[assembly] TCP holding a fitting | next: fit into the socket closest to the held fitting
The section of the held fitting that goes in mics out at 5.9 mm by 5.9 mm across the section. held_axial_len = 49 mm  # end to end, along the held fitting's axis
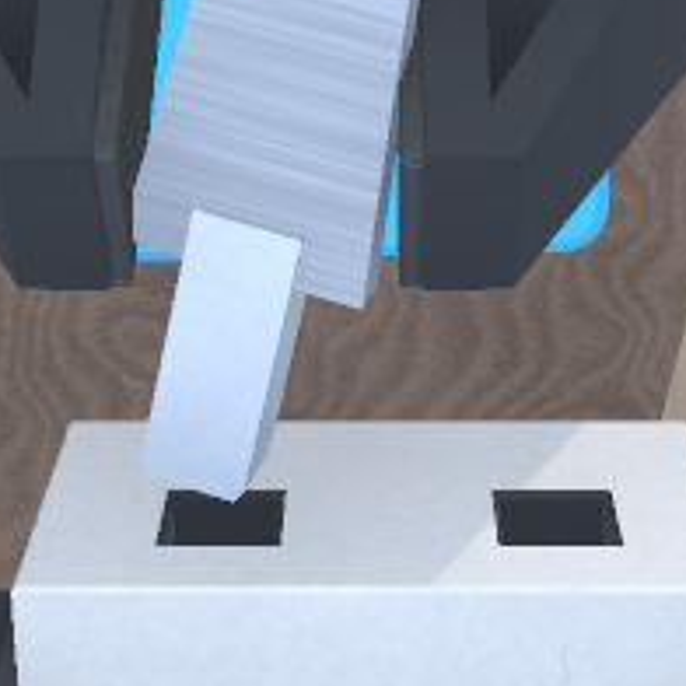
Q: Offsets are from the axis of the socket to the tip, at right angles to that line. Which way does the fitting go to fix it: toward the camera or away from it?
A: Toward the camera, 1 mm.

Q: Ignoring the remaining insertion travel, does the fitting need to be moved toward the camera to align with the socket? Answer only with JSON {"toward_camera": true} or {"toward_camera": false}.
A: {"toward_camera": true}

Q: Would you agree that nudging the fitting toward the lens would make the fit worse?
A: No

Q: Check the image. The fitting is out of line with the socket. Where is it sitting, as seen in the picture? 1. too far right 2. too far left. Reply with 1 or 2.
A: 2

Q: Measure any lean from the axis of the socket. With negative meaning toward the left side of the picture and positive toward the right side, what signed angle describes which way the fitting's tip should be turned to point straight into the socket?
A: +13°

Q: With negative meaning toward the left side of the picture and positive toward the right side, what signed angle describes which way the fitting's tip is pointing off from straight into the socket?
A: -13°

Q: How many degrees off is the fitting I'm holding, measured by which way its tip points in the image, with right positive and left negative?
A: -13°

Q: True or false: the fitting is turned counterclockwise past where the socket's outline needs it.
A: False

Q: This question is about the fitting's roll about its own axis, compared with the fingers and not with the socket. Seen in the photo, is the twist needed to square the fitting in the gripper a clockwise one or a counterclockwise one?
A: It's a counterclockwise twist.
